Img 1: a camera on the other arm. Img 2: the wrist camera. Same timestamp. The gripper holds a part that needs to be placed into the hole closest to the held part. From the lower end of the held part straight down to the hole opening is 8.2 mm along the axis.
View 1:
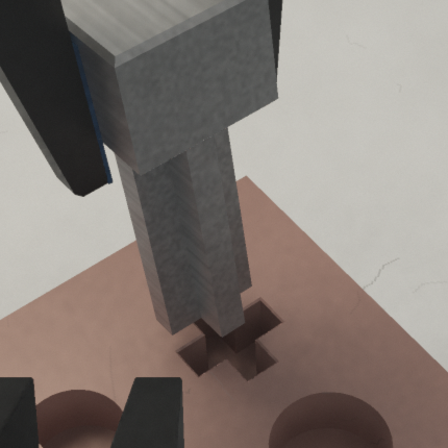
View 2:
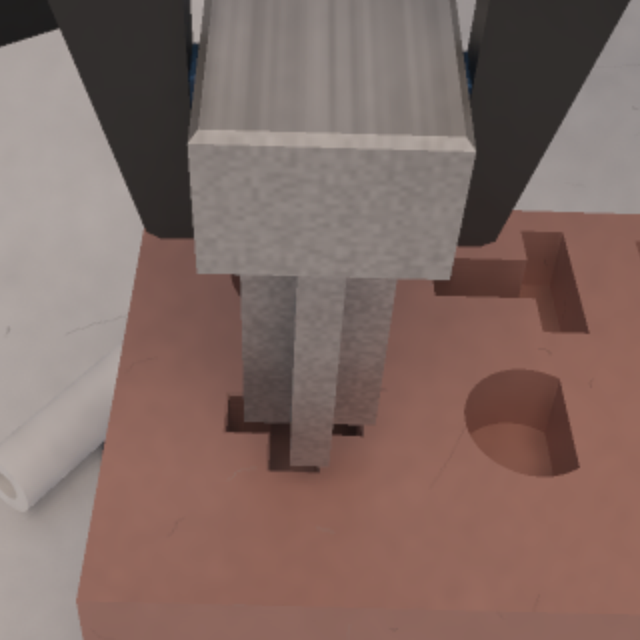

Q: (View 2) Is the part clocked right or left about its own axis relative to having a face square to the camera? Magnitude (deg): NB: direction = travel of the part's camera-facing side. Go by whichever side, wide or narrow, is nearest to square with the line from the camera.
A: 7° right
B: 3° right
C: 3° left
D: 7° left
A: B
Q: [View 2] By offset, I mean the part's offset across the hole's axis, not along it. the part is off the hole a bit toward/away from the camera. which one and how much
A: toward, 5.1 mm
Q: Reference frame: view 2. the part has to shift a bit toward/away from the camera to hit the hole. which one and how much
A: away, 5.1 mm
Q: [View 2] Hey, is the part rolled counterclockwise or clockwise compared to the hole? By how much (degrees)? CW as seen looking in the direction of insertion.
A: 0°
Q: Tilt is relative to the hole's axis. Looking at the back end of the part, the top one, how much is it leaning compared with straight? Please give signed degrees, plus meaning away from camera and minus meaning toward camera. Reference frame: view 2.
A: -8°
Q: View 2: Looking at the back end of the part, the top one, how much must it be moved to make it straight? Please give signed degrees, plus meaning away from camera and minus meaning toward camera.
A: +8°
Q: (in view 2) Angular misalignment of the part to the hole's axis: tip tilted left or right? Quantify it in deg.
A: 0°
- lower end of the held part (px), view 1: [204, 302]
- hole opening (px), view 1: [230, 336]
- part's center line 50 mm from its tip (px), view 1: [164, 103]
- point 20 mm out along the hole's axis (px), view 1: [226, 278]
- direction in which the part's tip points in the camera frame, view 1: [0.08, 0.62, 0.78]
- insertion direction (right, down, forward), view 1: [0.00, 0.52, 0.85]
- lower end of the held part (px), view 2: [309, 406]
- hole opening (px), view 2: [294, 413]
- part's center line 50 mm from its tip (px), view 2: [323, 190]
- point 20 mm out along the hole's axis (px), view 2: [298, 329]
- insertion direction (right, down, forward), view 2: [-0.04, 0.77, 0.63]
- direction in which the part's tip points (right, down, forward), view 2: [-0.03, 0.68, 0.74]
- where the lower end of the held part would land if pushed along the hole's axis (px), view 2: [307, 440]
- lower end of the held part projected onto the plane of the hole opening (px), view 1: [206, 325]
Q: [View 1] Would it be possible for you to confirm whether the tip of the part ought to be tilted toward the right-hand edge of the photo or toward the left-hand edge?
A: It ought to be tilted toward the left-hand edge.
